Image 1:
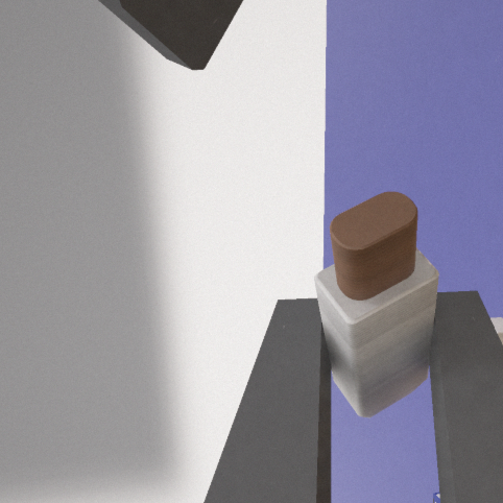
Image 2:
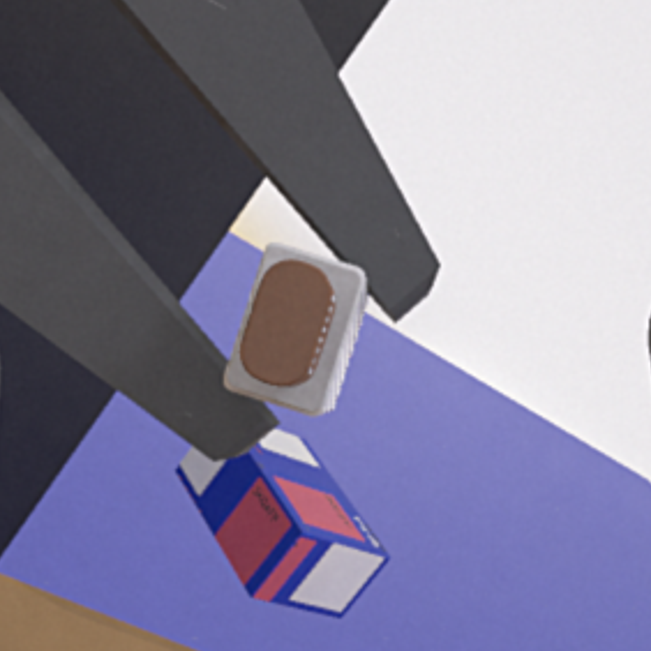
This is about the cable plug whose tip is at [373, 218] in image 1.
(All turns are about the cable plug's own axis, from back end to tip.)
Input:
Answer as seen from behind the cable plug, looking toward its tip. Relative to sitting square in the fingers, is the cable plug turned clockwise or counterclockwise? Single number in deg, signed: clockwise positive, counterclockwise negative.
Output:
31

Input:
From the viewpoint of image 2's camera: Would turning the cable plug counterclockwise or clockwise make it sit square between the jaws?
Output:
clockwise
